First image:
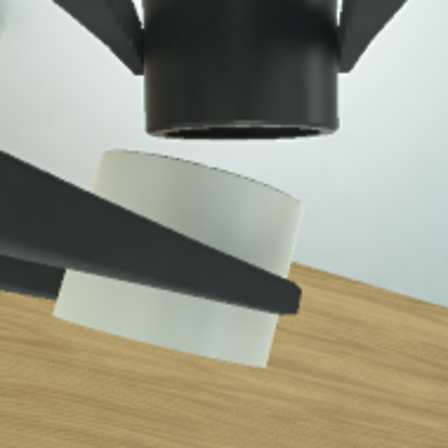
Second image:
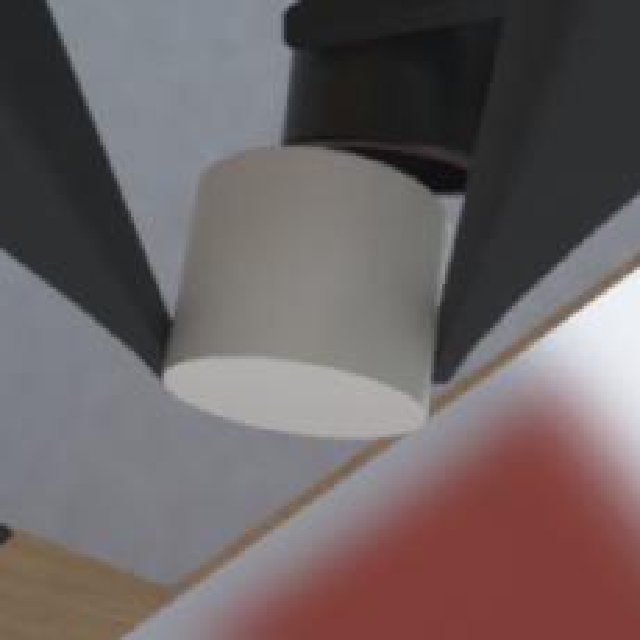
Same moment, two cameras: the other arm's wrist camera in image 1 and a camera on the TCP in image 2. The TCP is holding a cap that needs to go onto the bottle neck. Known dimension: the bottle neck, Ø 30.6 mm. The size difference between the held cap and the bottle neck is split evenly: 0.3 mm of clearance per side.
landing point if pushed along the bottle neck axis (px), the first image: (202, 137)
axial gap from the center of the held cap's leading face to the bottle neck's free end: 7.4 mm
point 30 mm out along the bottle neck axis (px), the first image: (245, 325)
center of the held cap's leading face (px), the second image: (323, 215)
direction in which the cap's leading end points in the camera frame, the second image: [0.13, -0.98, 0.16]
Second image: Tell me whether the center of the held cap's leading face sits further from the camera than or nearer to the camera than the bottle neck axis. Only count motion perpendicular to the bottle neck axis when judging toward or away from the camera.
nearer
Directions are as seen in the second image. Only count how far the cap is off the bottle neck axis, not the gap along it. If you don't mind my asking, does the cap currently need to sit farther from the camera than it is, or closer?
farther
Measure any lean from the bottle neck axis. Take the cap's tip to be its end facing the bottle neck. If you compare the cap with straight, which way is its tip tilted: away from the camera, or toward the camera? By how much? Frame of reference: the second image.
Away from the camera, 17 degrees
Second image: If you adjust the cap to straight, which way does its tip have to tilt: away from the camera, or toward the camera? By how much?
Toward the camera, 17 degrees
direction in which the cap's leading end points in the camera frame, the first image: [0.24, -0.95, 0.21]
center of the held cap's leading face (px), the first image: (203, 182)
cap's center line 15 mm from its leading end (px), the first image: (179, 271)
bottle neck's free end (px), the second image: (391, 171)
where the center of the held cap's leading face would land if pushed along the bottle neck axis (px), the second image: (330, 157)
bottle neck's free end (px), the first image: (242, 133)
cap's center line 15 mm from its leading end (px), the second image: (307, 321)
